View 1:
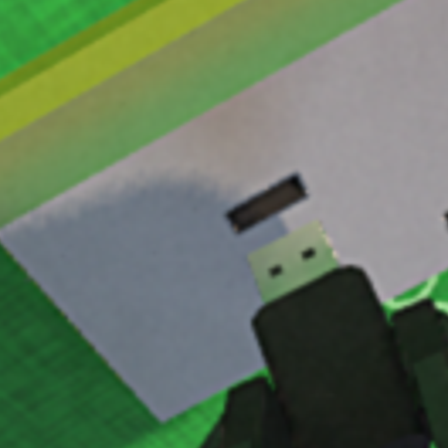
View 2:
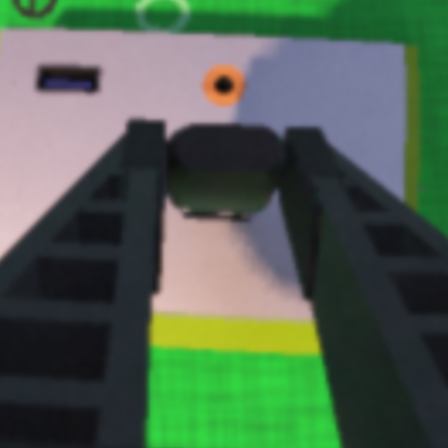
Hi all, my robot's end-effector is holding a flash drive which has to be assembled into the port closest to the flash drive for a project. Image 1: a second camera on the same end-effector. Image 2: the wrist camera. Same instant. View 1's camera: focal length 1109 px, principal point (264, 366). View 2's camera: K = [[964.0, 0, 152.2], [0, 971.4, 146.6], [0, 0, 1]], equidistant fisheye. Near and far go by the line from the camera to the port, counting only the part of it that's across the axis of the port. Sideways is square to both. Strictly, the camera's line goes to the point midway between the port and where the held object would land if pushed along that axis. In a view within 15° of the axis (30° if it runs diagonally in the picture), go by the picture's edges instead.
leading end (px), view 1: (286, 245)
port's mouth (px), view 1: (266, 204)
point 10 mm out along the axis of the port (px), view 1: (286, 245)
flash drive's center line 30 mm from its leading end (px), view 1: (350, 397)
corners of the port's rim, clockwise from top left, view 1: (224, 213), (296, 173), (307, 195), (237, 234)
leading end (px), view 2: (216, 200)
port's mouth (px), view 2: (217, 204)
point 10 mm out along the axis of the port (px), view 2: (217, 195)
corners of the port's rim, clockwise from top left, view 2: (185, 189), (251, 192), (250, 219), (184, 216)
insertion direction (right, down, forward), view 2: [0.08, 0.22, 0.97]
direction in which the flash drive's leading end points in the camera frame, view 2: [0.02, 0.23, 0.97]
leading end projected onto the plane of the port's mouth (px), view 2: (217, 210)
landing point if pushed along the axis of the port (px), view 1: (263, 199)

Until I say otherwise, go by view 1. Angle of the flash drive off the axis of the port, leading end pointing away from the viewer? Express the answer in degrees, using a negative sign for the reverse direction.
-1

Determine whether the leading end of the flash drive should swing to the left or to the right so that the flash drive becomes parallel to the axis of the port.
left

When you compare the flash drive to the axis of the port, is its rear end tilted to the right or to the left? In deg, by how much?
left, 3 degrees
